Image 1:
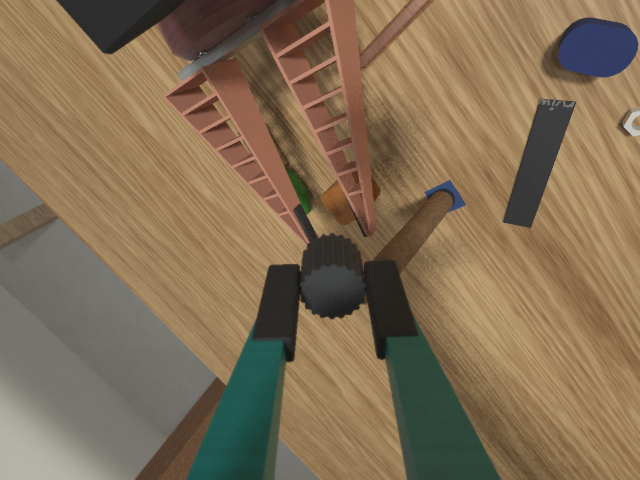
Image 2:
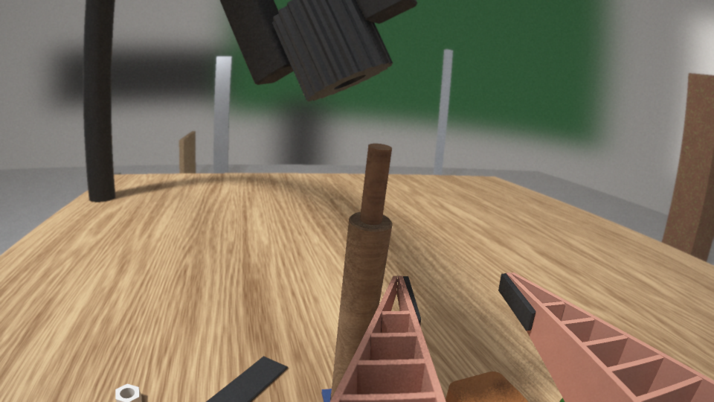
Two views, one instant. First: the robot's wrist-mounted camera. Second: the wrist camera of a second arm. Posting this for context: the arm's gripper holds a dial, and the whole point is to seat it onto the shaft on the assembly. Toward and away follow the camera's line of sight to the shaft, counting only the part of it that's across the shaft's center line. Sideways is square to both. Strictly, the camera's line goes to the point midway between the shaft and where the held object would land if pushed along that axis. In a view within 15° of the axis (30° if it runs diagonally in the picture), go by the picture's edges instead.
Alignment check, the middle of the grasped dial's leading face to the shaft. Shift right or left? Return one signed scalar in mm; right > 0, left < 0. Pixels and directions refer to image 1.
20

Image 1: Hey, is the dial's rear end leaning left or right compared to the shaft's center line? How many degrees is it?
26° right

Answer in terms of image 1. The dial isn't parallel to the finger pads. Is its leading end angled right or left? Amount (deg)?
0°

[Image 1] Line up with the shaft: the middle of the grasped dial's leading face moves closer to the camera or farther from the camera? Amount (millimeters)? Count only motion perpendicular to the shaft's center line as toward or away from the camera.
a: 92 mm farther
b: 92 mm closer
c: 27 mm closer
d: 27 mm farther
d

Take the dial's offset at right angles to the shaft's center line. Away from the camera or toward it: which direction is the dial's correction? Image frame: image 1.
Away from the camera.

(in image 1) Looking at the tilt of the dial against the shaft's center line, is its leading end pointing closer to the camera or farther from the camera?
farther

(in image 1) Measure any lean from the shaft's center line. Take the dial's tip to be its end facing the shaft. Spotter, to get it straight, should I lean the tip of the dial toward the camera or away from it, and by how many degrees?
Toward the camera, 20°

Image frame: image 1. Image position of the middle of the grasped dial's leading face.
(331, 259)

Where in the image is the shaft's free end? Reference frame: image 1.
(360, 297)

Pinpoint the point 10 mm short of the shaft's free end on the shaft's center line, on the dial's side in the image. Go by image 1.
(350, 309)

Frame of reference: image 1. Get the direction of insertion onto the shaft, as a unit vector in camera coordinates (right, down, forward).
[0.54, -0.44, 0.72]

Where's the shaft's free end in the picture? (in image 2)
(380, 146)

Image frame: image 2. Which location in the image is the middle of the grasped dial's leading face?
(349, 82)

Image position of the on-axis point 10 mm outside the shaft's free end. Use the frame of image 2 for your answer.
(383, 117)

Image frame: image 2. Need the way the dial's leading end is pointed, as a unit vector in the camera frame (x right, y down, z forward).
[0.40, 0.90, 0.17]

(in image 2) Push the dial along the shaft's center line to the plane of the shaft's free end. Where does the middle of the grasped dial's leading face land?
(341, 173)

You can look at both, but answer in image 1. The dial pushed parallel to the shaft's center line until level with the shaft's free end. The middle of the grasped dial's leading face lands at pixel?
(359, 233)

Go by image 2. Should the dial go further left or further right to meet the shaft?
right

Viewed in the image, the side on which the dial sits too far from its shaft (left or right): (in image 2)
Left

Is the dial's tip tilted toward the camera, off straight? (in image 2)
Yes.
